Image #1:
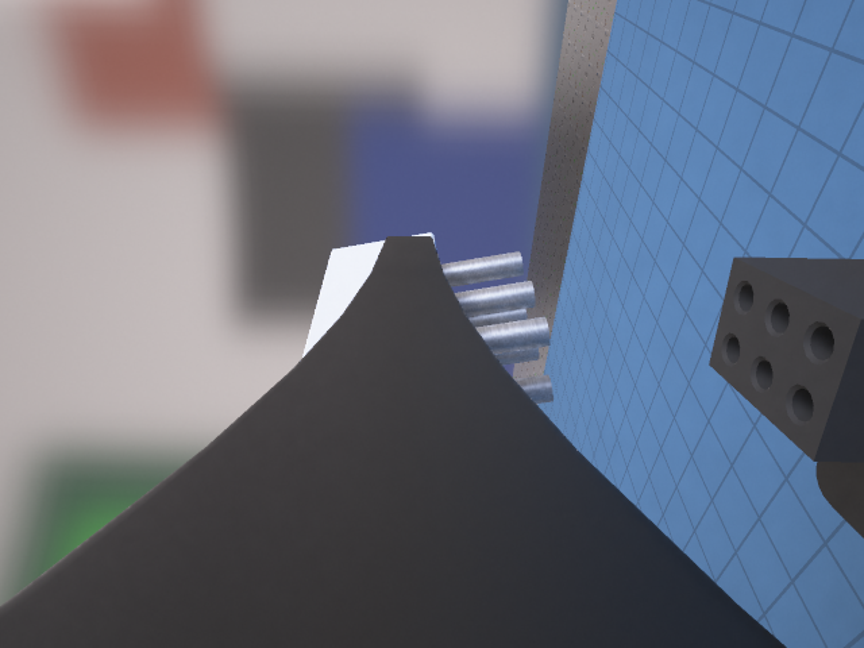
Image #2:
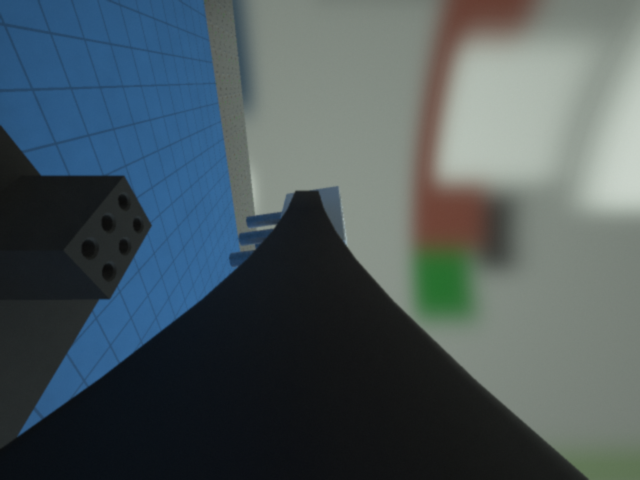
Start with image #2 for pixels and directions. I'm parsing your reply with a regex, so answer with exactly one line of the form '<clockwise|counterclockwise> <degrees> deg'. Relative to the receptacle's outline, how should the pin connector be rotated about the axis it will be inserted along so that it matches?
counterclockwise 12 deg
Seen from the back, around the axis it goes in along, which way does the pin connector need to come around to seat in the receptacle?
Counterclockwise
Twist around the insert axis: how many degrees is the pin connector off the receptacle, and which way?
12°, clockwise
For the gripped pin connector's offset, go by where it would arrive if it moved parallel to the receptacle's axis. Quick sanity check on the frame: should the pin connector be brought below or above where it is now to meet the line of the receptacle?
Above
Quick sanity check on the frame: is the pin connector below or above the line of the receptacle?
Below
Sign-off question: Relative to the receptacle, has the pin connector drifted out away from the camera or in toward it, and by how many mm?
Out away from the camera, 1.2 mm
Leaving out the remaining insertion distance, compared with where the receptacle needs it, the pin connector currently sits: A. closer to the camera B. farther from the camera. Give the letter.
B
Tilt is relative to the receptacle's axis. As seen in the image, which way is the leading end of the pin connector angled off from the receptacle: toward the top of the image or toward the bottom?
bottom
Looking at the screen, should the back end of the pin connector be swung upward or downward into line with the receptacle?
downward
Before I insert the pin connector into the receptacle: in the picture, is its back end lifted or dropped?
Lifted
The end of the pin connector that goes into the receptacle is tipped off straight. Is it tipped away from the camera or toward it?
away
